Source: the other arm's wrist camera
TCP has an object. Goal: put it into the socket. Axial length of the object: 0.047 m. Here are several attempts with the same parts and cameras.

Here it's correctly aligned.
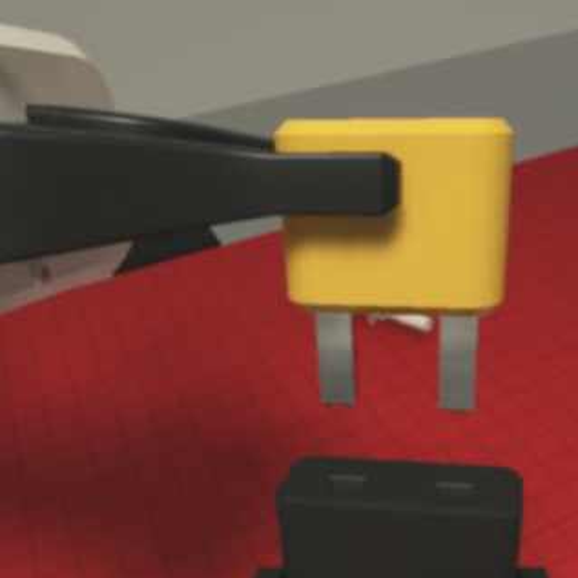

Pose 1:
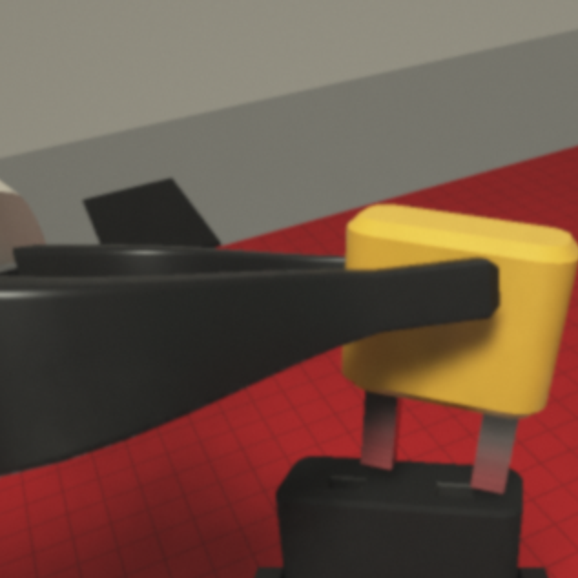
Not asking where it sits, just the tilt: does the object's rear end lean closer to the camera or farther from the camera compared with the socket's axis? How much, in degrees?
5 degrees closer

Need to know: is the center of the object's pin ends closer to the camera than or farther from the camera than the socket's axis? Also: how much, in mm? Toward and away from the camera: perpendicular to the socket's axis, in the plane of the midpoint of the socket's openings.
1.3 mm closer

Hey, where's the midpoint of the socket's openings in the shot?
[399, 486]

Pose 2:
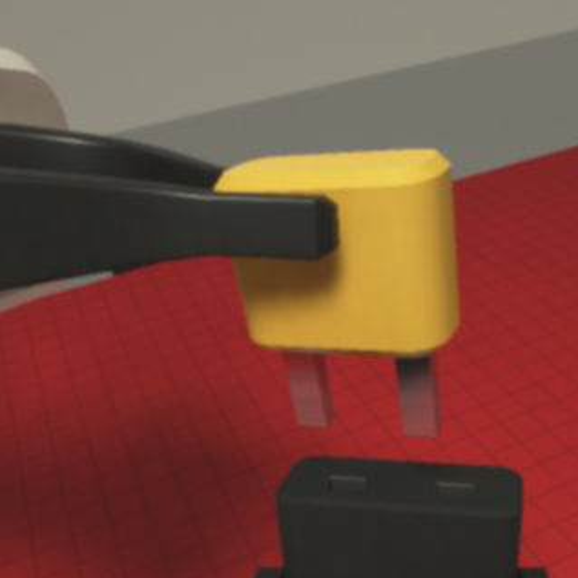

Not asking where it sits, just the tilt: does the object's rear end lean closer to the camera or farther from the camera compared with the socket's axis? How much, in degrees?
7 degrees closer

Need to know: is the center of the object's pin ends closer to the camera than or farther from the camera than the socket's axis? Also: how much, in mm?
1.1 mm farther

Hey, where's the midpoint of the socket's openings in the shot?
[399, 486]

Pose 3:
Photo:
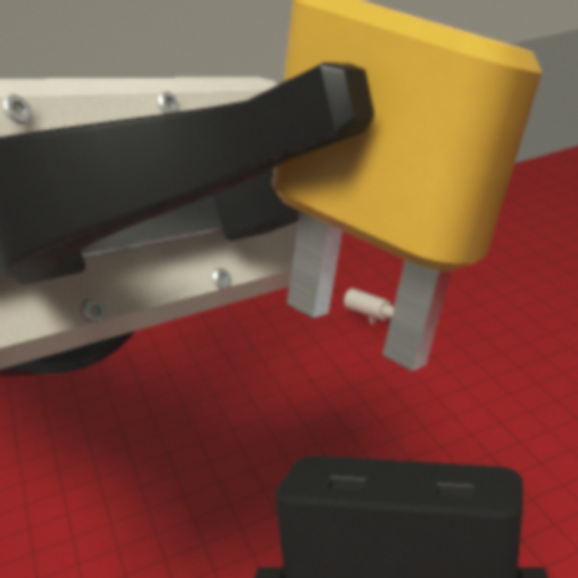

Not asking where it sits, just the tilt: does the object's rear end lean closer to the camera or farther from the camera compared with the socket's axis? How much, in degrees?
8 degrees closer

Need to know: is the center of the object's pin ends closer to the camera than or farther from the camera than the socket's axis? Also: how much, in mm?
1.4 mm closer

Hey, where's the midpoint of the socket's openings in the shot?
[399, 486]

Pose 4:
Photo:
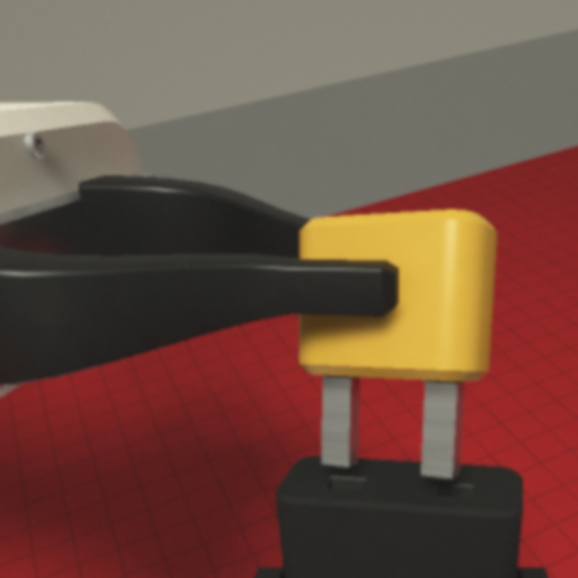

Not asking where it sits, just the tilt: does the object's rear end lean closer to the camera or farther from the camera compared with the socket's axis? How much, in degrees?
18 degrees farther

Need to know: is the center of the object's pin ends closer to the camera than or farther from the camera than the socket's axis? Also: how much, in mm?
0.4 mm farther

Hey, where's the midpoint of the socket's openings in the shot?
[399, 486]

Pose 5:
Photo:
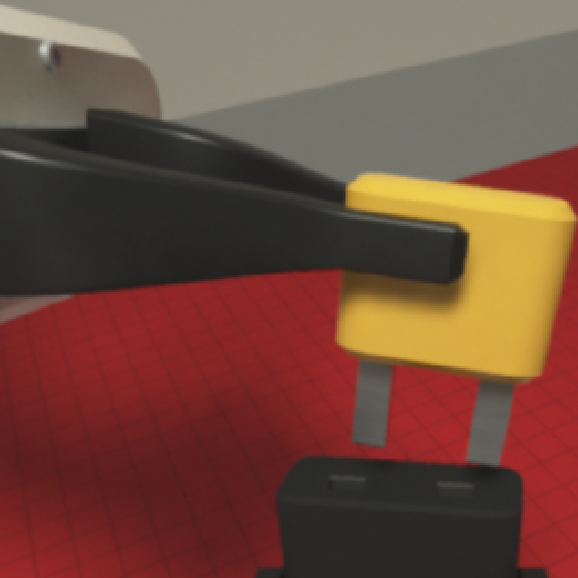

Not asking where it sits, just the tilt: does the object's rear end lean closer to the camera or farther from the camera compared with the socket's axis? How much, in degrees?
1 degree closer

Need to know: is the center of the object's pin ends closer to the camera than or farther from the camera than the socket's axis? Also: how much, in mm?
0.6 mm closer

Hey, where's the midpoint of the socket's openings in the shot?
[399, 486]

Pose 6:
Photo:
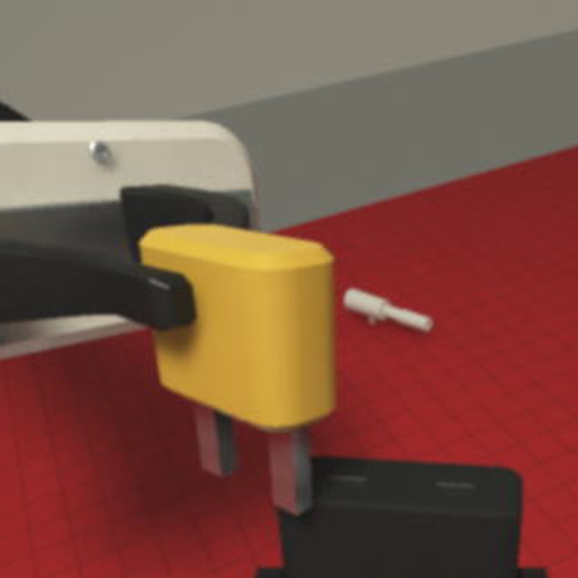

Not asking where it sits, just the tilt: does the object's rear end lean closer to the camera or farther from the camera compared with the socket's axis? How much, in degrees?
1 degree closer

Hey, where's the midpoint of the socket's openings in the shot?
[399, 486]

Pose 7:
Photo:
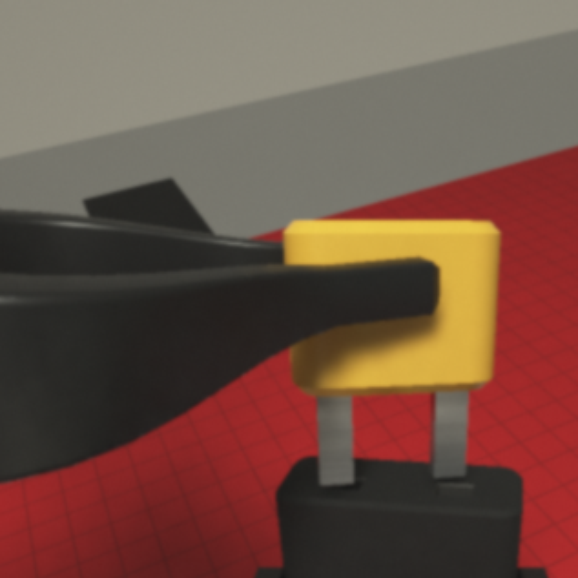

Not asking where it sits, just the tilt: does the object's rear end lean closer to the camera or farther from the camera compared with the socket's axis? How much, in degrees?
7 degrees farther

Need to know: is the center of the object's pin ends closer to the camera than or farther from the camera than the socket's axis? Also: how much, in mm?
1.8 mm closer

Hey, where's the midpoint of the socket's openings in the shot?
[399, 486]
